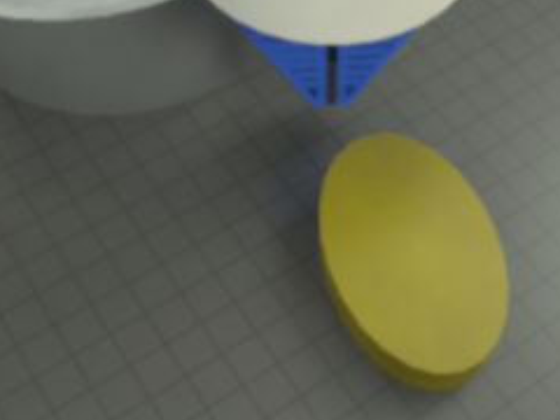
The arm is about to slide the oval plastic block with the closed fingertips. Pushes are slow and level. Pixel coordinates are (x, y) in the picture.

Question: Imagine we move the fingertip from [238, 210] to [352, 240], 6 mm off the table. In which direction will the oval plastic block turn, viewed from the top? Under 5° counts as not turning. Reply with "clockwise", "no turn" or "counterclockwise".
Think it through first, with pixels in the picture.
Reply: In the picture, it goes mostly right.
The center of mass is at [409, 256].
The push's line passes through the center of mass.
Pushing right, through the center of mass, slides it with almost no turn.
Answer: no turn
